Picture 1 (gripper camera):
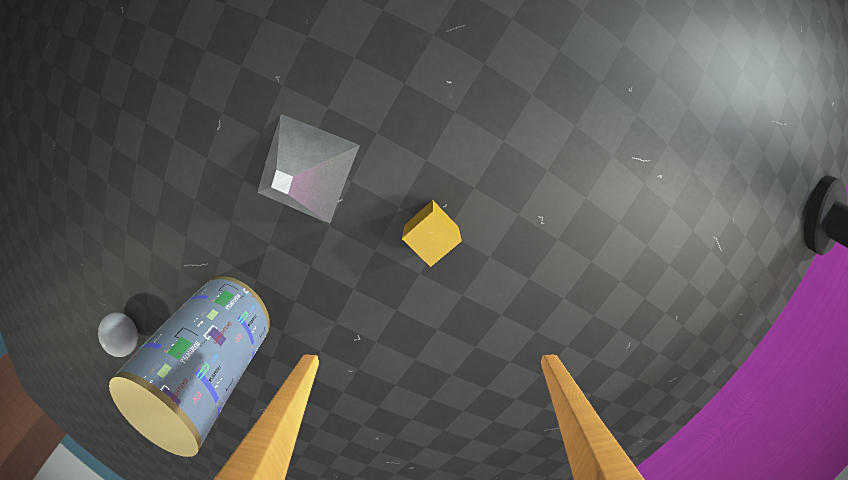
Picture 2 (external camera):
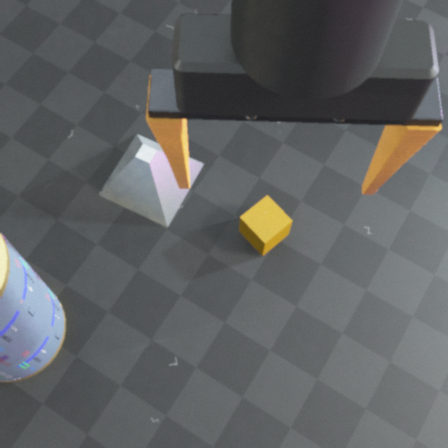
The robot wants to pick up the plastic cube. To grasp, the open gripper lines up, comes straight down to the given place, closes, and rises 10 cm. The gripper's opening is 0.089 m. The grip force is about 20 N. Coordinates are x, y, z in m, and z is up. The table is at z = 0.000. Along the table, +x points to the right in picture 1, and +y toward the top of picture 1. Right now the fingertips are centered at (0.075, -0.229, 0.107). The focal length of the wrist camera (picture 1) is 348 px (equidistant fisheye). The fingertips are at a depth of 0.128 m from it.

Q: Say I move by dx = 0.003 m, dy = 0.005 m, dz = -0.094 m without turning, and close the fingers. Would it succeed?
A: No.

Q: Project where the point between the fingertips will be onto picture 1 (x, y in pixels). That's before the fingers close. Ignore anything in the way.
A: (434, 254)

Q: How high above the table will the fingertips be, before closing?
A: 0.014 m
